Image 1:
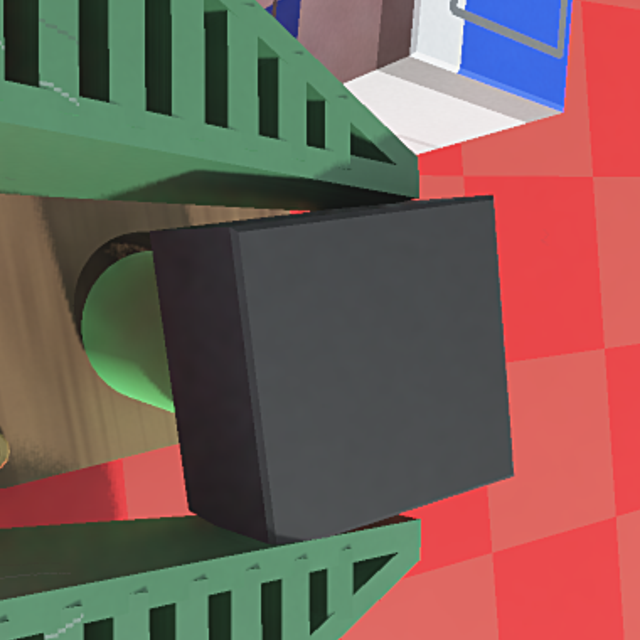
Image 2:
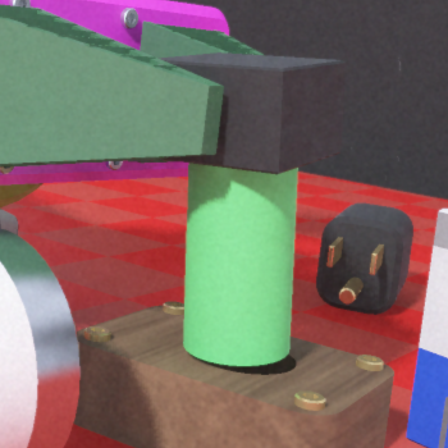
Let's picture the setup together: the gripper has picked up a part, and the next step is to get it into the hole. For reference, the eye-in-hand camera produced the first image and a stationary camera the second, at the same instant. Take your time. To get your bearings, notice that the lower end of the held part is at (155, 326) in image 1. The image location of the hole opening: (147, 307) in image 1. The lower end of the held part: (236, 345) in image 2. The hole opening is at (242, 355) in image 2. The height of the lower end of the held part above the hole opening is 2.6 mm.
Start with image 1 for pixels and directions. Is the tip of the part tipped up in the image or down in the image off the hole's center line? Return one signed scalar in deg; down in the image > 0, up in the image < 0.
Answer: -5
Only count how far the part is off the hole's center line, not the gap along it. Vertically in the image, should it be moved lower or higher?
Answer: Higher
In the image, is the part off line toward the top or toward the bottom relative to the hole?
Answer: Toward the bottom
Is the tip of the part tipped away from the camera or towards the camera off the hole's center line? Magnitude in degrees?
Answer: 2 deg away
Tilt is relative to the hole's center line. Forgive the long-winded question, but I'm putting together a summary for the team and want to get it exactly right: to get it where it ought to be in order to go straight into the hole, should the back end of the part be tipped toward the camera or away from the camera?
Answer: Away
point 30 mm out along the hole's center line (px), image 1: (247, 295)
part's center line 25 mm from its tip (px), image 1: (233, 339)
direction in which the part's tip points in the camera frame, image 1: [-0.53, -0.10, 0.84]
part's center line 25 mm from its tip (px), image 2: (240, 225)
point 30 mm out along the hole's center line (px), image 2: (260, 212)
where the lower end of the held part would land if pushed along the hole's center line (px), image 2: (234, 358)
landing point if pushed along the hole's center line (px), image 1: (148, 326)
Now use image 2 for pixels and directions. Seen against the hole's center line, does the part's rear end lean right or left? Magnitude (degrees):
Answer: 5 deg left
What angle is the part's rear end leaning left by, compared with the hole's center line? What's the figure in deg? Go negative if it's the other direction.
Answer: 5
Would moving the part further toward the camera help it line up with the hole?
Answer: No
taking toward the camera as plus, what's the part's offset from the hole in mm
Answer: +2.3 mm
